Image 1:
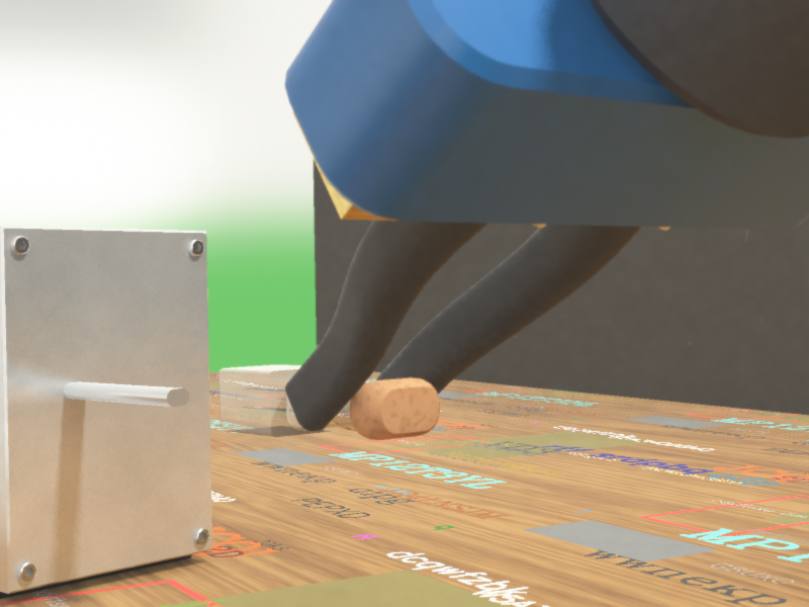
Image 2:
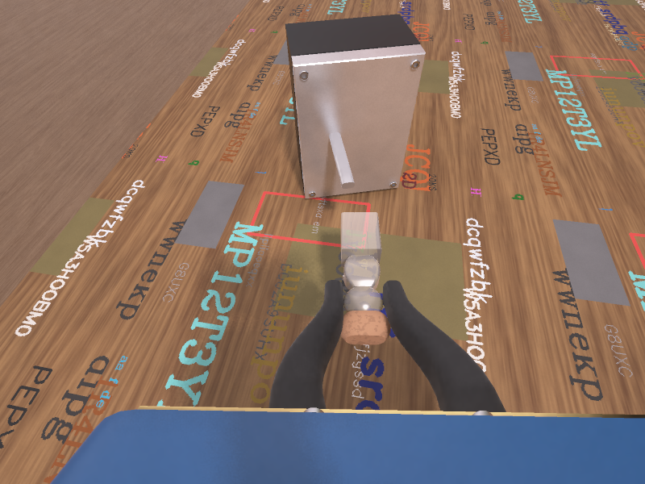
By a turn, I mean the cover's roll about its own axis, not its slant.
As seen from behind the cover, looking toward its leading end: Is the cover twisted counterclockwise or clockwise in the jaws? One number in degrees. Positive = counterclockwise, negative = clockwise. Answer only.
0

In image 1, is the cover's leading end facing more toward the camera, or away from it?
away

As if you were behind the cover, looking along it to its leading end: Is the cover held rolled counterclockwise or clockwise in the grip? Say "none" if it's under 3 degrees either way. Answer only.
none
